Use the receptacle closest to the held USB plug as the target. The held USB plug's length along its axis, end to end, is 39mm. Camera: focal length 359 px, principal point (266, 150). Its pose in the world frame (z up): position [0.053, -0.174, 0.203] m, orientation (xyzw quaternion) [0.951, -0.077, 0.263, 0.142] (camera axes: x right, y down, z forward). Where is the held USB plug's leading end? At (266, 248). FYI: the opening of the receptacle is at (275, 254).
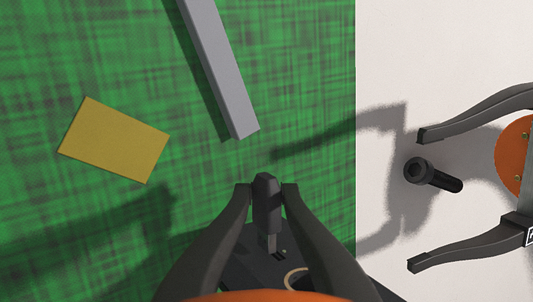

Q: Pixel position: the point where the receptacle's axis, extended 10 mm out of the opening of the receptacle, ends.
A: (276, 237)
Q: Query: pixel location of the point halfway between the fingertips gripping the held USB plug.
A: (266, 186)
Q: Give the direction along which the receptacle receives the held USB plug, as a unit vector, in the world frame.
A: [-0.09, -1.00, 0.00]
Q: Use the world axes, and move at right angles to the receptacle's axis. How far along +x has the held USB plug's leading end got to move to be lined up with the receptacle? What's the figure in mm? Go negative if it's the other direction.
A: 4.9
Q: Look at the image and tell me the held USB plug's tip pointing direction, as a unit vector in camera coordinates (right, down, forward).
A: [0.00, 0.96, 0.26]
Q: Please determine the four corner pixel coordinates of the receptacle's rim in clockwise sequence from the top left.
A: (265, 250), (273, 247), (286, 258), (278, 261)
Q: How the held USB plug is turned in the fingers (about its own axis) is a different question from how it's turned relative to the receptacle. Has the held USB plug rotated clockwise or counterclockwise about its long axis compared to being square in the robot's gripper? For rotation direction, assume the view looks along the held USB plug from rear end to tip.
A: counterclockwise
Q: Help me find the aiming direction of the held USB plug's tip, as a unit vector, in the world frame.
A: [-0.08, -1.00, 0.01]
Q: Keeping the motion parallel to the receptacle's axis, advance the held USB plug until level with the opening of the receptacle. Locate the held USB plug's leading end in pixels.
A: (266, 255)
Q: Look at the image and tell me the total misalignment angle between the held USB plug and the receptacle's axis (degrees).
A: 0
